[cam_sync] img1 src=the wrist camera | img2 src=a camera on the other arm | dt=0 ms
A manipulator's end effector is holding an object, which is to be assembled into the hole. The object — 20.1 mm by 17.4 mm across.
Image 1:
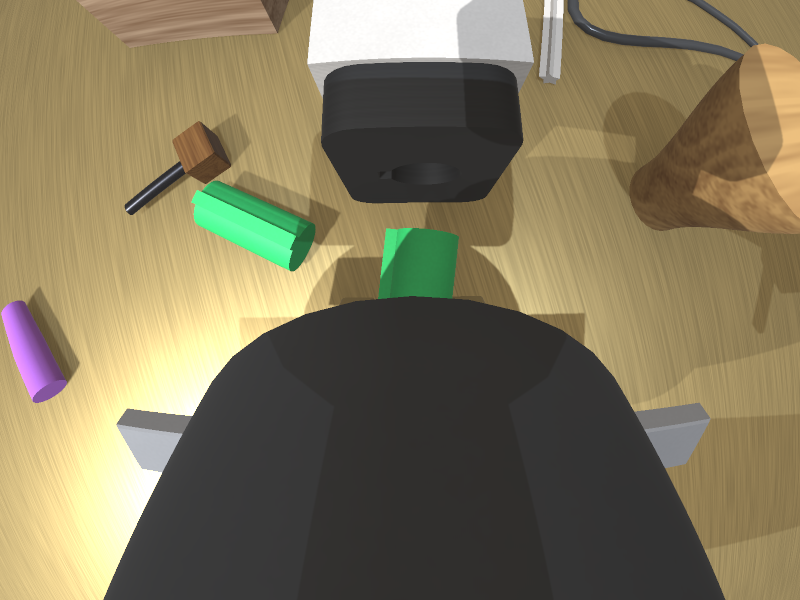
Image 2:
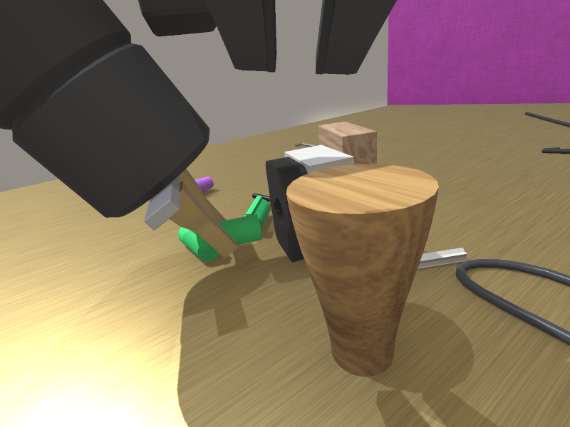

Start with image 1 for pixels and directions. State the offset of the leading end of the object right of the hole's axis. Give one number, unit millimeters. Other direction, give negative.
0
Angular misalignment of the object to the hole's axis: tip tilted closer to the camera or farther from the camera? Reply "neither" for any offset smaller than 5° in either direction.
neither
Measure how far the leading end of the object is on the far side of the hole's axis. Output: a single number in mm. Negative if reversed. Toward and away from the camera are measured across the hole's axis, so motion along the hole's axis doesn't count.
7
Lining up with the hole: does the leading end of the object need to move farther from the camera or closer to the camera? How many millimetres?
7 mm closer
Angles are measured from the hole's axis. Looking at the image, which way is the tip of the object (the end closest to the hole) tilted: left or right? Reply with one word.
right
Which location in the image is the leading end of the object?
(427, 234)
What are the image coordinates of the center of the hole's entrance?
(425, 174)
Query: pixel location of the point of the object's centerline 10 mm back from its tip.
(423, 269)
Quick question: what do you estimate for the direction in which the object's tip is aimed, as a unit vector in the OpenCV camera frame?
[0.11, -0.99, -0.01]
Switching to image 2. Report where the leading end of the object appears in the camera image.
(259, 227)
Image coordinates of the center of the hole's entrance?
(279, 211)
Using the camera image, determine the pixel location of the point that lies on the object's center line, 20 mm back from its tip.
(229, 233)
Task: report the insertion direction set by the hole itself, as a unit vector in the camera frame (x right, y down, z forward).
[0.95, -0.23, 0.24]
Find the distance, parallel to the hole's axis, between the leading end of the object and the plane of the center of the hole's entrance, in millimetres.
15 mm
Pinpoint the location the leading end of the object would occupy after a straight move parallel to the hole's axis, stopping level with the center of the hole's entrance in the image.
(281, 221)
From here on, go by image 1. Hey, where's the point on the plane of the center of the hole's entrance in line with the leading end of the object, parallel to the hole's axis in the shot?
(426, 182)
